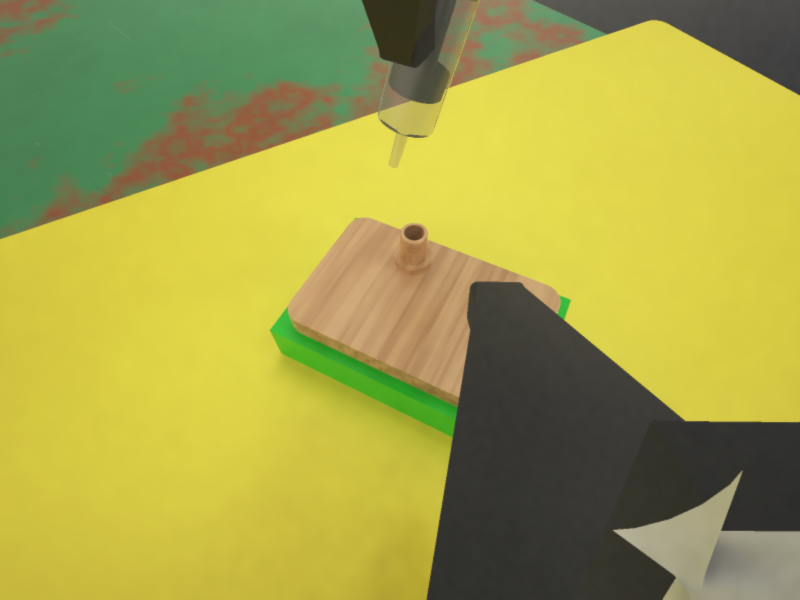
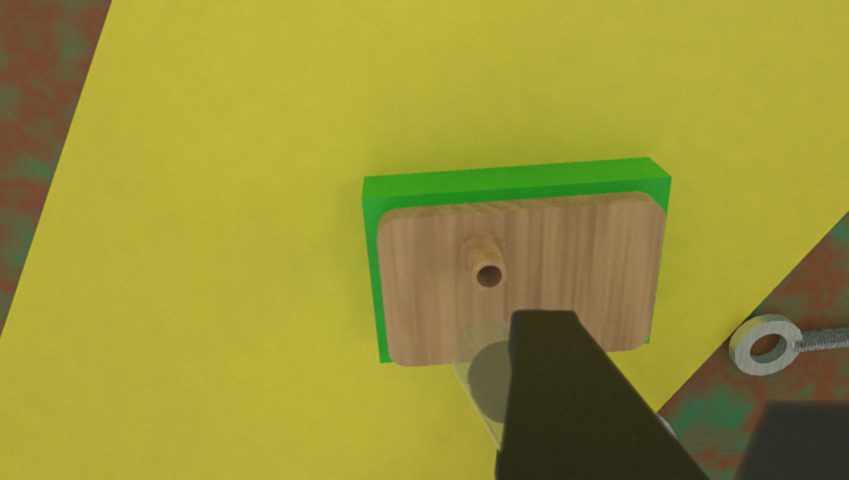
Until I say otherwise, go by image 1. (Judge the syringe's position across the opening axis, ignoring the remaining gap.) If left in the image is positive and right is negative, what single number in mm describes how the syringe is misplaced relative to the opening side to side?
+7.2 mm

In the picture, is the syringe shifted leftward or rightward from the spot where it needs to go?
It's shifted leftward.

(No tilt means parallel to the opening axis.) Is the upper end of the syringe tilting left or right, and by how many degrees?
Right, 15 degrees

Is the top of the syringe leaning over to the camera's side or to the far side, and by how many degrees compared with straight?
To the far side, 8 degrees.

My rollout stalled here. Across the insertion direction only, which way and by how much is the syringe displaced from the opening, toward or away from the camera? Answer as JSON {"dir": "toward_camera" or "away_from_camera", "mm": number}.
{"dir": "away_from_camera", "mm": 3.8}

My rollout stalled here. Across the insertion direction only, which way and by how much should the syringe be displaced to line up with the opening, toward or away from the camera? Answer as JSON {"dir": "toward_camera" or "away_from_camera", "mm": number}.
{"dir": "toward_camera", "mm": 3.8}

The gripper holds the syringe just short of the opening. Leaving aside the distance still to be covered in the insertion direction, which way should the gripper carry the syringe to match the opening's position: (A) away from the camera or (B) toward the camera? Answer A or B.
B
